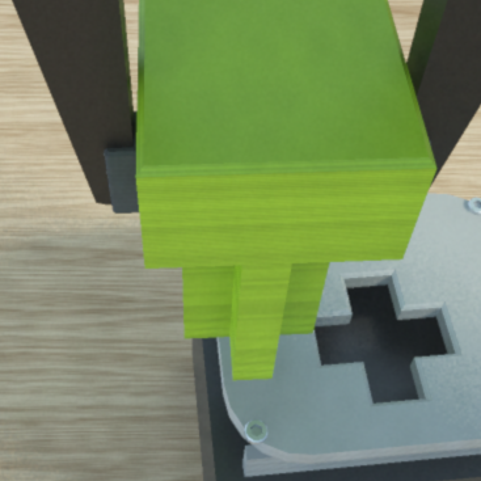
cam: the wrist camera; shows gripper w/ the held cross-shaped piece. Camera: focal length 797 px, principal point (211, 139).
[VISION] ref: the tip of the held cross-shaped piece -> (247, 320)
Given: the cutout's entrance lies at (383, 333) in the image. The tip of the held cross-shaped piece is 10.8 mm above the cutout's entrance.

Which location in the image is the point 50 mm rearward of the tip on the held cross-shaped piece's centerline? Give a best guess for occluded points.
(261, 178)

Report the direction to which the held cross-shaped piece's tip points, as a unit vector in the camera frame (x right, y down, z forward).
[-0.01, 0.64, 0.77]

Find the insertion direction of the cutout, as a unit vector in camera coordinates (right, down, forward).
[-0.02, 0.64, 0.77]

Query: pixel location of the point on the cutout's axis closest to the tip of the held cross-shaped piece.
(392, 310)

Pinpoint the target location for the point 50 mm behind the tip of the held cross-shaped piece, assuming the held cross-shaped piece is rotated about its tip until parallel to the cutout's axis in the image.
(263, 178)

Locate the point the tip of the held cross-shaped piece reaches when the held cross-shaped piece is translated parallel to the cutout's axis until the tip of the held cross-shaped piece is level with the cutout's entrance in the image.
(244, 343)

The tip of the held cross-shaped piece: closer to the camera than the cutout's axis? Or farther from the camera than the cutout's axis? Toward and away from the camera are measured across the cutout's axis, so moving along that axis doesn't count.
closer

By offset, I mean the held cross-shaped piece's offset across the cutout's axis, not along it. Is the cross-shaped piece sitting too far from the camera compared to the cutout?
No

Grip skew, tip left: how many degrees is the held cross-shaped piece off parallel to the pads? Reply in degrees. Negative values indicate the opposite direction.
0

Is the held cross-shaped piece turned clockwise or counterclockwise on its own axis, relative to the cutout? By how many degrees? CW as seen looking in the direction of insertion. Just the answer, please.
clockwise, 3°

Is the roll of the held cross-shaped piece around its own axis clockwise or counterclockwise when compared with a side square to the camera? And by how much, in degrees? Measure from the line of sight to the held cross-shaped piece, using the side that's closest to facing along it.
counterclockwise, 10°
